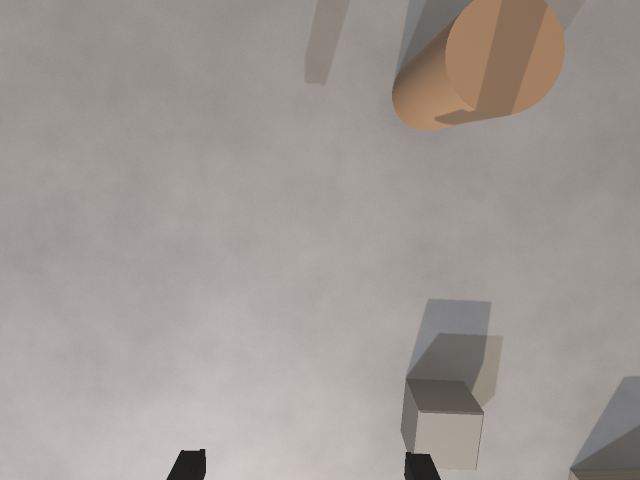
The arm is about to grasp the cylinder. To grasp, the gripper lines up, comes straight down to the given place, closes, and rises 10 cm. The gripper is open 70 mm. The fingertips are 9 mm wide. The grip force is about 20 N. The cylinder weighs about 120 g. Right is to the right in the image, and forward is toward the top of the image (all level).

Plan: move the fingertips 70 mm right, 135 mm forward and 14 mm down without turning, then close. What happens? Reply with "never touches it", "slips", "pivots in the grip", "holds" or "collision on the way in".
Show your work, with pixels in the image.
Open fingertips: (410, 62) and (623, 69)
Their height above the table: 108 mm
Way in: clear.
Between the pads: nothing. They close 5 mm short of it.
Answer: never touches it
